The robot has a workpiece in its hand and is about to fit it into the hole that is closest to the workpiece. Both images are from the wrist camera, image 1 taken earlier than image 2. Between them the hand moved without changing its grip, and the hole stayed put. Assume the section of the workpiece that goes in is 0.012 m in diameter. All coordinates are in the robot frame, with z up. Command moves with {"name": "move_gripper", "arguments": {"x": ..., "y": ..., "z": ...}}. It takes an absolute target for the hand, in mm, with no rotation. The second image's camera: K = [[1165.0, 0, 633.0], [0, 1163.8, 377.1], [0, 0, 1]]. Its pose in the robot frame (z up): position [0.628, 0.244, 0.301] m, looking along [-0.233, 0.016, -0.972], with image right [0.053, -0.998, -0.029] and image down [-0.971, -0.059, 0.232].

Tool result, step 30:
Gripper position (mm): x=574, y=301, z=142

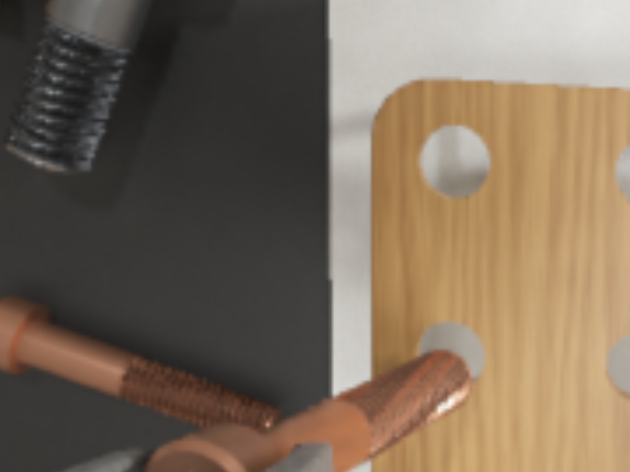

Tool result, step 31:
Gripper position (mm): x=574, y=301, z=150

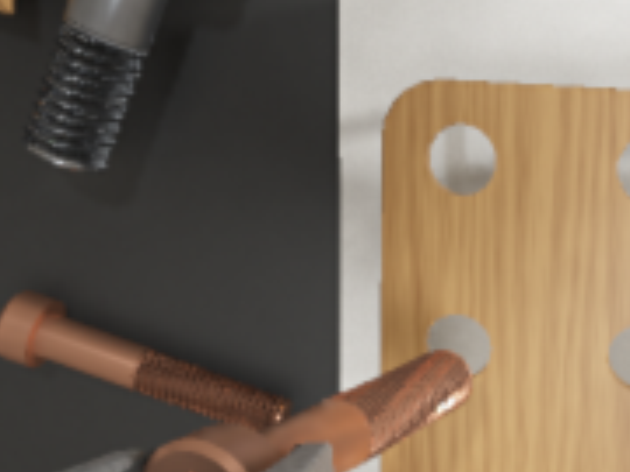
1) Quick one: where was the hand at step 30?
x=574, y=301, z=142

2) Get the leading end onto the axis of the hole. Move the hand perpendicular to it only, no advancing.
{"name": "move_gripper", "arguments": {"x": 577, "y": 301, "z": 150}}
